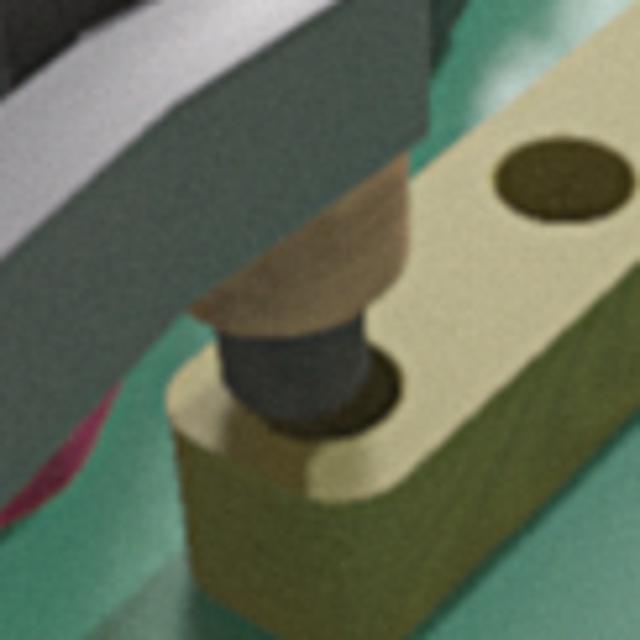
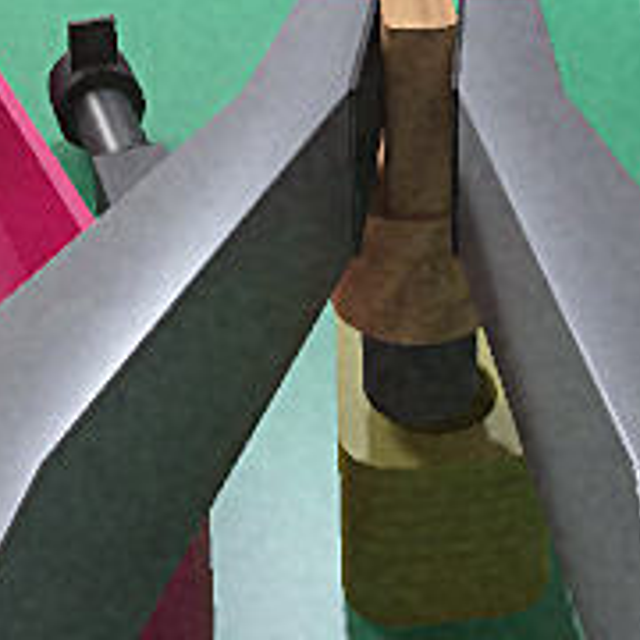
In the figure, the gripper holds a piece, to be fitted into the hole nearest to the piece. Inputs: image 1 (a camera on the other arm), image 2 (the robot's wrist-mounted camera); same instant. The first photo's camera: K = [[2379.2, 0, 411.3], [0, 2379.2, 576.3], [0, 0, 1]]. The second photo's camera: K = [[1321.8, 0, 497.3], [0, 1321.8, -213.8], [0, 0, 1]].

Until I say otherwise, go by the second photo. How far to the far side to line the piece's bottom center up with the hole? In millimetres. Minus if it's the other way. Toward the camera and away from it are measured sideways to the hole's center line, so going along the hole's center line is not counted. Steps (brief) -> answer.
The second photo: bottom at (420, 386), hole at (438, 392)
The first photo: bottom at (293, 369), hole at (324, 386)
Let g be the gap along the axis, d the offset away from the second photo's camera, and s the offset to the right in the second photo
s ≈ -2.3 mm
In the second photo it looks 0.7 mm out along the axis: 0.81 g + 0.59 d = 0.7
In the first photo it looks -3.0 mm across the axis (right is positive): 0.71 d + 0.7 s = -3.0
Solving: g = 2.3 mm, d = -2.0 mm
Answer: 2.0
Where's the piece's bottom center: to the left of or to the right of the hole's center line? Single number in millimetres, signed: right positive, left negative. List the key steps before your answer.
Bottom at (420, 386), hole at (438, 392)
Gap along the axis ≈ 2.4 mm
Pushed straight in, it lands at (421, 402)
Its miss has a component of 17.0 px left
Scale that way ≈ 7.52 px/mm
Offset = 17.0 / 7.52 = 2.3 mm
Answer: -2.3
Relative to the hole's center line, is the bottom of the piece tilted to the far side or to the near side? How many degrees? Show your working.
If it were straight, the piece would be seen about 54° from end-on
It's seen about 54° from end-on
Its top leans 54 - 54 = 0°
Answer: 0 degrees
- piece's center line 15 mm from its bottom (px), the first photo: (285, 251)
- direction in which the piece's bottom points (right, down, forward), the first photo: [0.02, 0.69, 0.73]
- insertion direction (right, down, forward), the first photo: [0.02, 0.69, 0.73]
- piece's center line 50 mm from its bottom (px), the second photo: (416, 30)
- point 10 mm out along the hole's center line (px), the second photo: (437, 325)
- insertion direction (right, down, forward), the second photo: [0.00, 0.98, 0.20]
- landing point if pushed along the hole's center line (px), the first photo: (295, 387)
